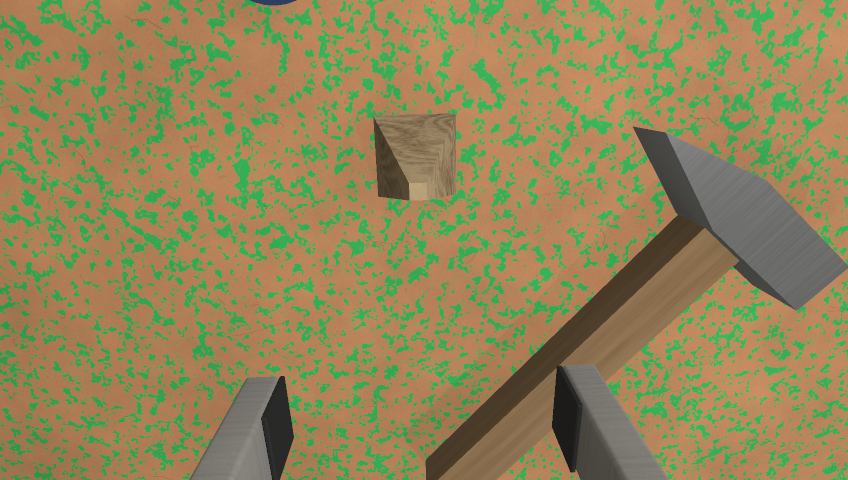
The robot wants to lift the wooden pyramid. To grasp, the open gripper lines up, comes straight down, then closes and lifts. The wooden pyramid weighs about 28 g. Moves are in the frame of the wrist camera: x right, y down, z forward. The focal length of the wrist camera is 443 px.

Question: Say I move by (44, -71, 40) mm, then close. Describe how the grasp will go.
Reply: A finger hits the wooden pyramid on the way in.
